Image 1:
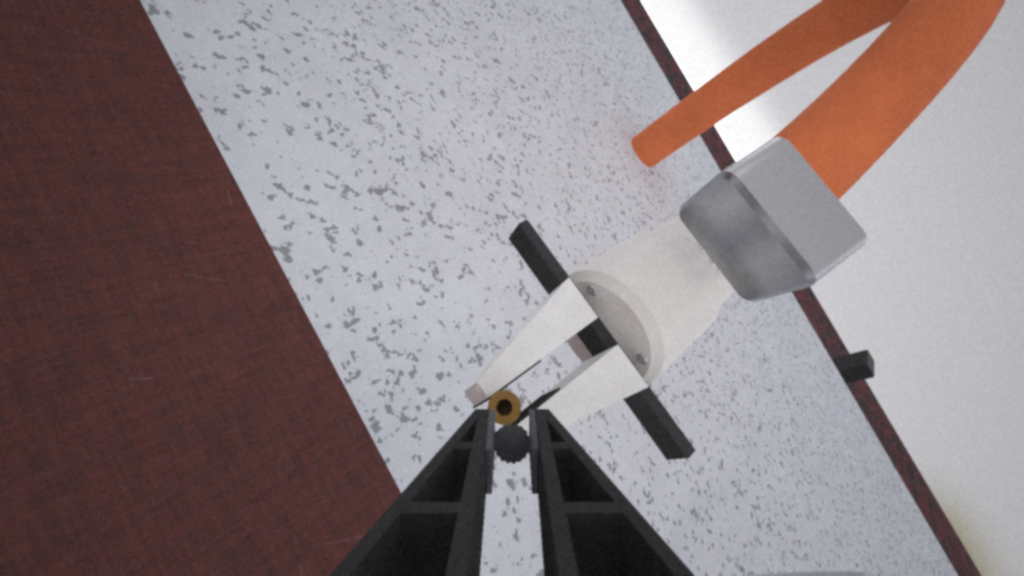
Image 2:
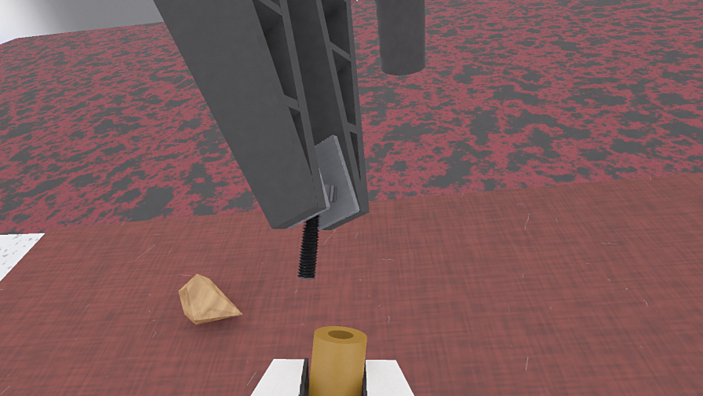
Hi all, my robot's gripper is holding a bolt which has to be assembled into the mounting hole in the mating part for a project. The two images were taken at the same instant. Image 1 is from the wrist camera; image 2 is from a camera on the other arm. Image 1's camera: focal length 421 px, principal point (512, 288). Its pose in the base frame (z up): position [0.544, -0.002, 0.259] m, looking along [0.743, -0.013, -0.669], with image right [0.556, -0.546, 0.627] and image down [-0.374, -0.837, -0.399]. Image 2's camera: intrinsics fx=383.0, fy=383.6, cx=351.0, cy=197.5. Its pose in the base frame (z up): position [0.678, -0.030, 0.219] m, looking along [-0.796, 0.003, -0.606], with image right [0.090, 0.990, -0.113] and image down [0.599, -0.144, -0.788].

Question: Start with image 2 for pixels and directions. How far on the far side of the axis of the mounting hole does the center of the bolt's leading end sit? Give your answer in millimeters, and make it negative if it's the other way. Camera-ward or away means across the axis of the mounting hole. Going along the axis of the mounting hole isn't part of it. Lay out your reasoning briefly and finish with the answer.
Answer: Tip at (306, 277), mounting hole at (340, 334)
Gap along the axis ≈ 10.5 mm
Pushed straight in, it lands at (301, 326)
Its miss has a component of 4.9 px farther from the camera
Scale that way ≈ 1.49 px/mm
Offset = 4.9 / 1.49 = 3.3 mm
So: 3.3
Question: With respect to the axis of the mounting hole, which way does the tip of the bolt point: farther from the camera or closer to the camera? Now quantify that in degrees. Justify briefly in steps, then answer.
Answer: If it were straight, the bolt would be seen about 80° from end-on
It's seen about 80° from end-on
Its back end leans 80 - 80 = 0°
So: 0°
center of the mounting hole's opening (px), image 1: (504, 407)
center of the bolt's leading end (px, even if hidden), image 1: (511, 437)
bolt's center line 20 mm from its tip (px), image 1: (511, 443)
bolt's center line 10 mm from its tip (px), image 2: (310, 231)
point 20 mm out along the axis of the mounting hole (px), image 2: (349, 238)
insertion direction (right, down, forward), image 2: [-0.10, 0.99, -0.03]
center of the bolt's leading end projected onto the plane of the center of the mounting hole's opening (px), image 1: (511, 435)
